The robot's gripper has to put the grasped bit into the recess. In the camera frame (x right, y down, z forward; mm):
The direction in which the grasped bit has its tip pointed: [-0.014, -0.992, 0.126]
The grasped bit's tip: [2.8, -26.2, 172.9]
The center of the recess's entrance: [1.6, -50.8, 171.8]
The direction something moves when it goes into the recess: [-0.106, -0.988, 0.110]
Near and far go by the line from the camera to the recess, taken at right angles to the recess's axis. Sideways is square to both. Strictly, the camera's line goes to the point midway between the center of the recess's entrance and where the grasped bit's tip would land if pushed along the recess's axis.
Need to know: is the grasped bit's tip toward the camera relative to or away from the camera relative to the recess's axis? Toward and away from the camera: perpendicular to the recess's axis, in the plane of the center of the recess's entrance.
Away

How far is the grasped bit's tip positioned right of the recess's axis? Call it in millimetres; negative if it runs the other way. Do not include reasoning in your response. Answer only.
-2

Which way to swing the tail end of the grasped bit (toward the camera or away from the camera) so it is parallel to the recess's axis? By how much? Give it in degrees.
1.2 deg away

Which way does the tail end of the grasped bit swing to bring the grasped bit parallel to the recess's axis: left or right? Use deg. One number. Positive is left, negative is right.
-5.3
